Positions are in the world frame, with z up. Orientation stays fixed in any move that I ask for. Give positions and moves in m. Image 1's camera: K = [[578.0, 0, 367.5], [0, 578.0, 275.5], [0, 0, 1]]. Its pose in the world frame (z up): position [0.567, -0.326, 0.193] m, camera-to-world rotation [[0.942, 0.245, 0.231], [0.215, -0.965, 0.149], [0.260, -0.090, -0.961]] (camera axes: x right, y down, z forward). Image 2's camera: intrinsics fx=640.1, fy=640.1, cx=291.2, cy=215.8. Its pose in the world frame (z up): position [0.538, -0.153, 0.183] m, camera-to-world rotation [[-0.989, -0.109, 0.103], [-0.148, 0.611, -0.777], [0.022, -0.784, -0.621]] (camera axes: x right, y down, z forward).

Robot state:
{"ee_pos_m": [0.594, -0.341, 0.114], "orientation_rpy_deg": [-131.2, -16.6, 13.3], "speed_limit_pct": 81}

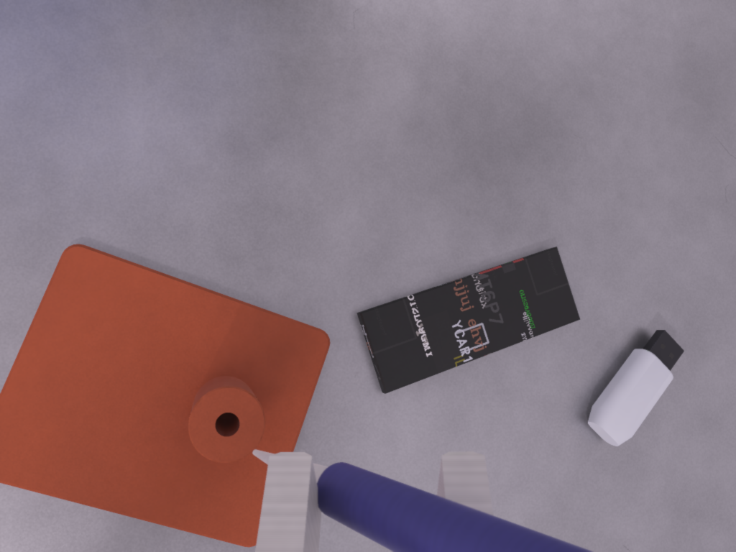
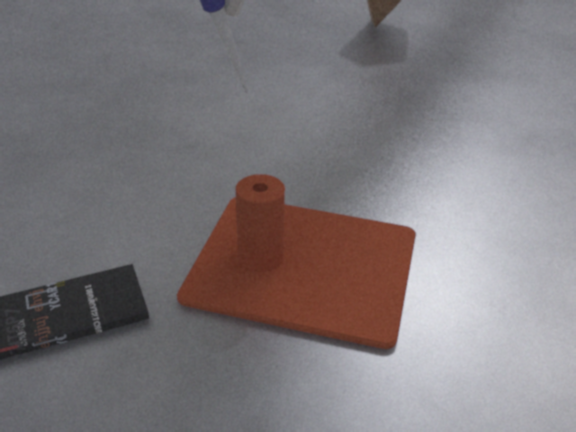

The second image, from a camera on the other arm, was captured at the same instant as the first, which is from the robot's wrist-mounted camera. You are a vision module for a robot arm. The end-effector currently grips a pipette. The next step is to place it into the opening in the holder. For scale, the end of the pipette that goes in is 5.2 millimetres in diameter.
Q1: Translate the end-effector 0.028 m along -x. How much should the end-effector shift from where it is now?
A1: [-0.028, 0.000, 0.000]
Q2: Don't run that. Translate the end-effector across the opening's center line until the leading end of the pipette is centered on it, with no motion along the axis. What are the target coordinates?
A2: [0.590, -0.343, 0.114]
